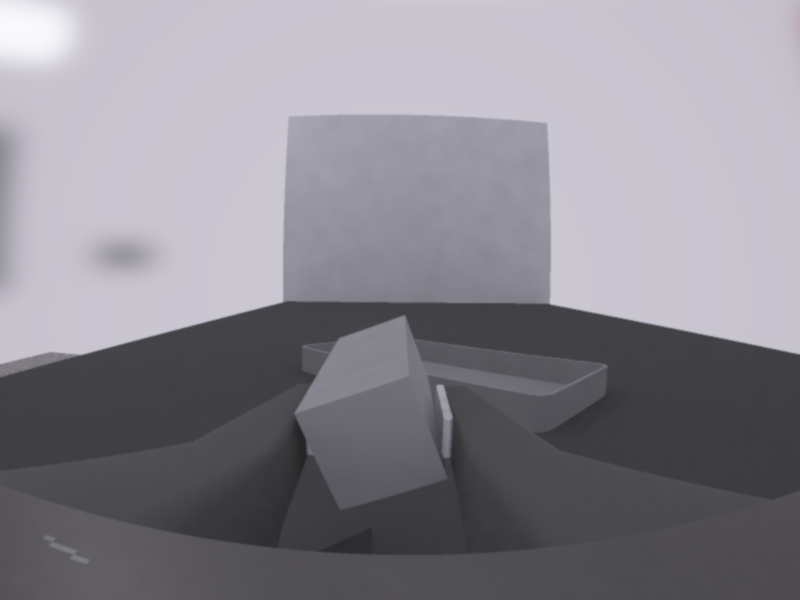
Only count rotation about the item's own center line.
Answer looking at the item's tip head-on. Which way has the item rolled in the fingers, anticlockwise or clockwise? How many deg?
clockwise, 20 degrees
